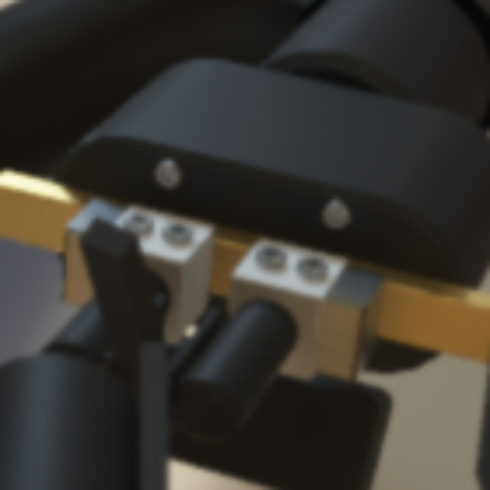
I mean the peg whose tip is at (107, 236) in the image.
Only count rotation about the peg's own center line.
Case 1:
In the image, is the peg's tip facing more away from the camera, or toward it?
Toward
